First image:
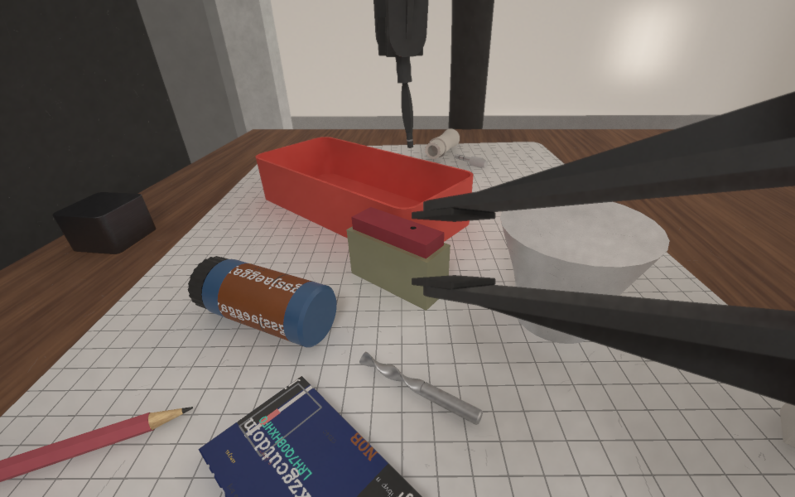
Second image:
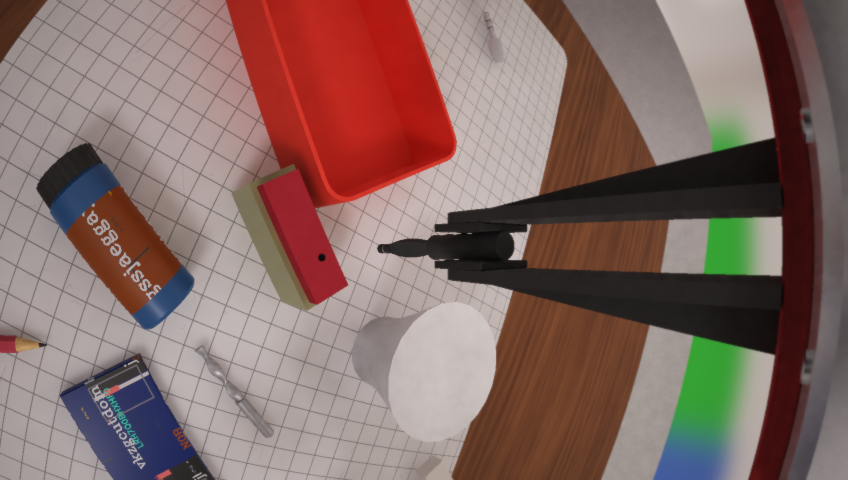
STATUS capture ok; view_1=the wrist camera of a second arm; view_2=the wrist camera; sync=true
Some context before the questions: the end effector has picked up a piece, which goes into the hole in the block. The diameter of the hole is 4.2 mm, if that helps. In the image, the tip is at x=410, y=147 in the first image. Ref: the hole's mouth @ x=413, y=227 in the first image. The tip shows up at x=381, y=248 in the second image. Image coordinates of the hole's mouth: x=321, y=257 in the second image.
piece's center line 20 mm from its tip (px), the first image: x=407, y=113
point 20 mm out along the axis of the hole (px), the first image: x=413, y=200
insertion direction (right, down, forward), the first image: [0.03, 0.85, 0.53]
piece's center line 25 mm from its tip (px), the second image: x=416, y=247
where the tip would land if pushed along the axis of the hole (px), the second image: x=323, y=248
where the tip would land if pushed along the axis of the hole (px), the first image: x=411, y=224
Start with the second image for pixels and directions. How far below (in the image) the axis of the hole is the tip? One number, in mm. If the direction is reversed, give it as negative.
-4.6
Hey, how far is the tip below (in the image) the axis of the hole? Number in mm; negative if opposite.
-4.6
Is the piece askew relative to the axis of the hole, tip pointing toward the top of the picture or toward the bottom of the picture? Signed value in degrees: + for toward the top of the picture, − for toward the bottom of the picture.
-1
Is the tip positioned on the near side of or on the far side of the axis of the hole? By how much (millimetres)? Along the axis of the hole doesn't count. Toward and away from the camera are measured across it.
far side, 0.5 mm
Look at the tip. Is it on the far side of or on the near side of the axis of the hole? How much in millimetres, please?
far side, 0.5 mm
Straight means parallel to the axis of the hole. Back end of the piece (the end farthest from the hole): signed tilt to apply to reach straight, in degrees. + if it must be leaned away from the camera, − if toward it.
5°
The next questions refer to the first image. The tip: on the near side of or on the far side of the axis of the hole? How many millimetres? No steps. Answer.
far side, 4.4 mm
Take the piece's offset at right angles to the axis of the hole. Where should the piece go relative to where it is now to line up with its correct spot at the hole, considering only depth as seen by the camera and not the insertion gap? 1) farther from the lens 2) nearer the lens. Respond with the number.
2
